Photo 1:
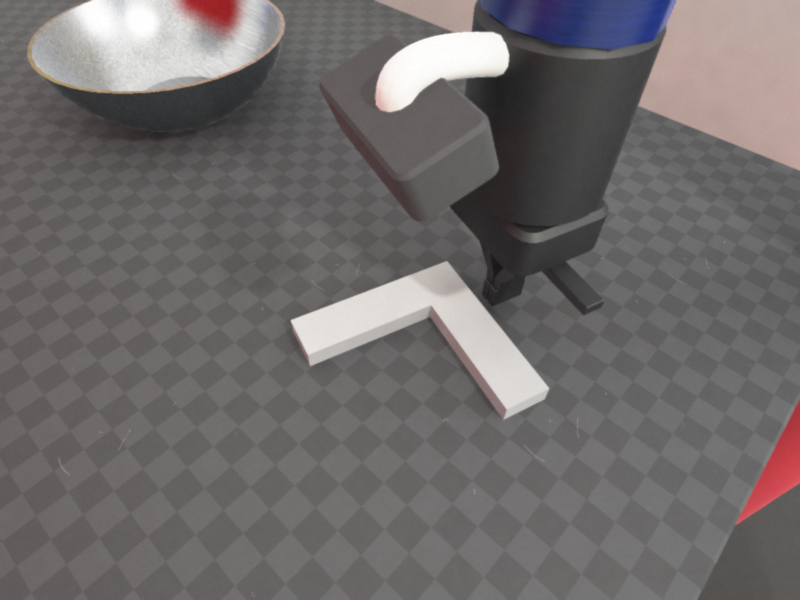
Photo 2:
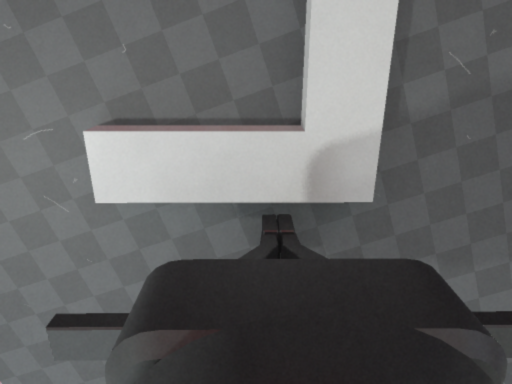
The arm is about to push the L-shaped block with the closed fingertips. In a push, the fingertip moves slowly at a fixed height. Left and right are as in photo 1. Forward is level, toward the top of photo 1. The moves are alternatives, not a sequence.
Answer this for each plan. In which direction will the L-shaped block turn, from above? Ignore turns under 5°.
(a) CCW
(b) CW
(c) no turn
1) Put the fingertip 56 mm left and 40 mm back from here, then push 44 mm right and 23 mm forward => a
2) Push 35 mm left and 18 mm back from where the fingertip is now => c
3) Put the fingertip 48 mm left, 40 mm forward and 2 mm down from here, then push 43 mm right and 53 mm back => b
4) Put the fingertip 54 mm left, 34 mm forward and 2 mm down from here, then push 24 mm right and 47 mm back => b
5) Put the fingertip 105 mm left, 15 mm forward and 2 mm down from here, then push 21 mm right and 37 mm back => a
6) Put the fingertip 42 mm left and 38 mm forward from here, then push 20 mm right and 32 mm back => b
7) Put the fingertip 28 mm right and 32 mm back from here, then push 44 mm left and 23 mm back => b
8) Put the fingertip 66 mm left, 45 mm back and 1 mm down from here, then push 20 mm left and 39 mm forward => b
